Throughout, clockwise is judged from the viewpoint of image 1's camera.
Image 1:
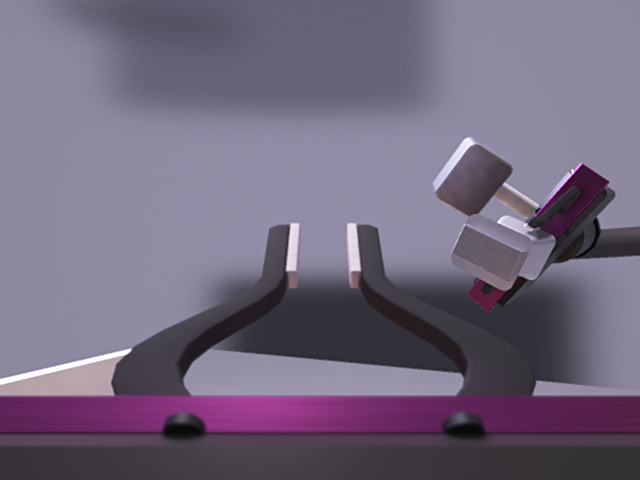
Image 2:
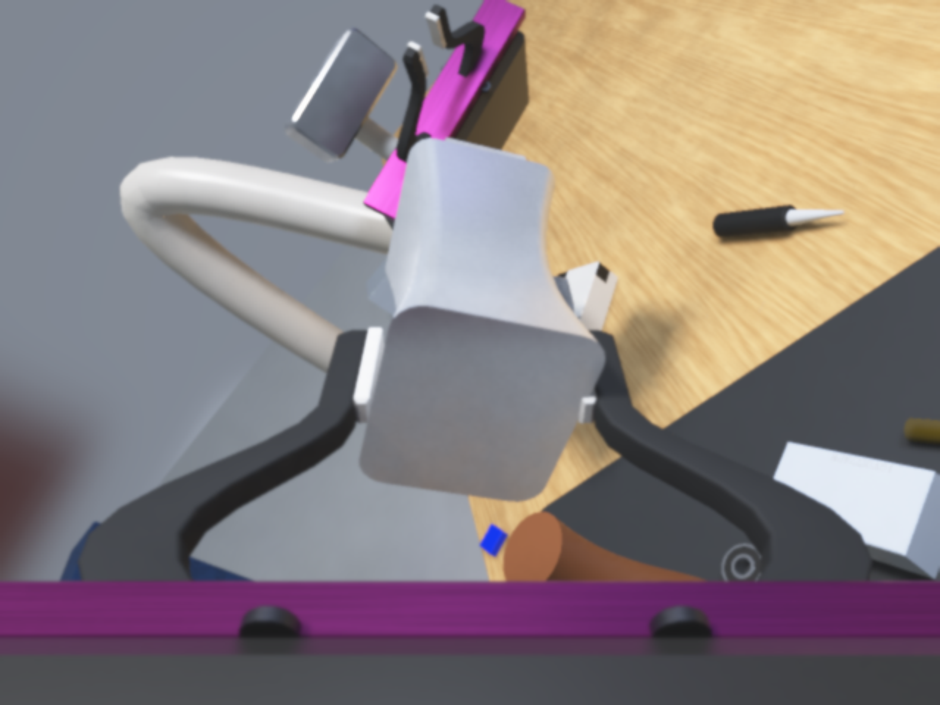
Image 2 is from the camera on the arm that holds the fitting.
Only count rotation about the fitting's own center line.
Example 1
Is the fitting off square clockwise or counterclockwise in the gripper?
counterclockwise
